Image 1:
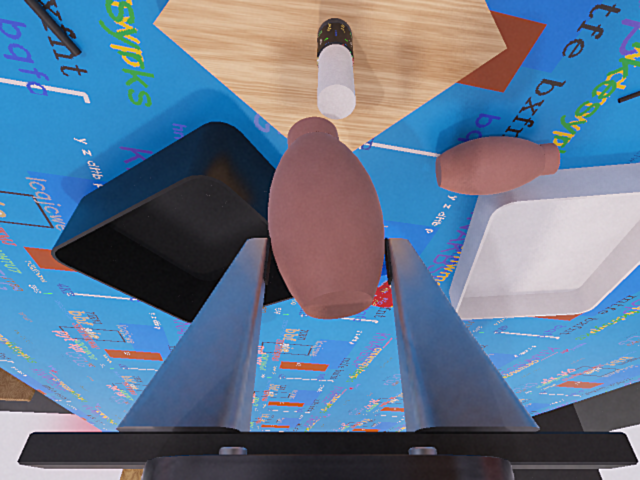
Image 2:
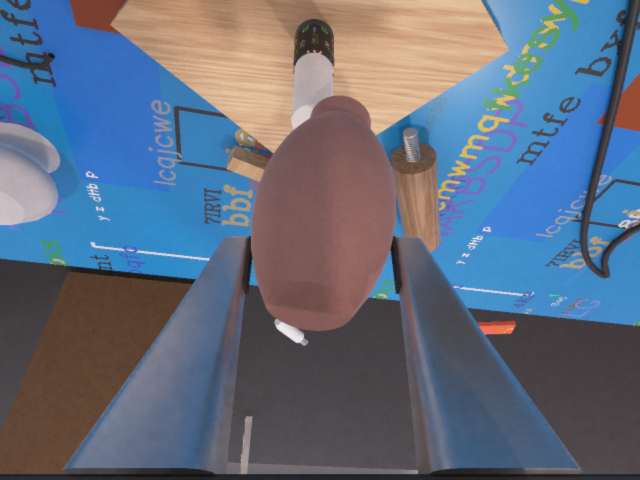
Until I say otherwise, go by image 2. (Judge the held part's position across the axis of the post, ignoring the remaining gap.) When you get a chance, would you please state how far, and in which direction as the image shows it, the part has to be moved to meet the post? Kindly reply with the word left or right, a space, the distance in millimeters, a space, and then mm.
left 9.5 mm
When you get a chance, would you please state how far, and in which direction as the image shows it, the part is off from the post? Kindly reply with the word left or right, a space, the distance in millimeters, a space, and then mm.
right 9.5 mm
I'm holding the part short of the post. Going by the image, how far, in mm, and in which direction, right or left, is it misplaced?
9.5 mm, right
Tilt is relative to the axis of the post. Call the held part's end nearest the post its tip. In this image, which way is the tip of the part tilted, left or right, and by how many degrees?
Right, 7.2 degrees
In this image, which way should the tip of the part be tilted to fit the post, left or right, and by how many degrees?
Left, 7.2 degrees
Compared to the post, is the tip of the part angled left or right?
Right.
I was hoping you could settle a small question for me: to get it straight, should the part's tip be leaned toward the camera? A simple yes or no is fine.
Yes
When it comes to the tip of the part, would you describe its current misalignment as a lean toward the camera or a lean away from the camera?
Away
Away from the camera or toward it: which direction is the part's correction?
Away from the camera.
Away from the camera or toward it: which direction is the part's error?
Toward the camera.
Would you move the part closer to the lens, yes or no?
No
